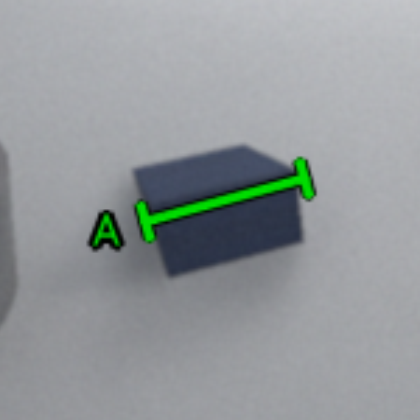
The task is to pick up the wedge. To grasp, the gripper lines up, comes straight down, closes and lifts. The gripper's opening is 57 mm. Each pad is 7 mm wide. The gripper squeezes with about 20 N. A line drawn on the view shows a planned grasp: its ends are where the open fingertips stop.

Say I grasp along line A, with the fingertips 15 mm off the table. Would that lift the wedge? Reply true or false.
true
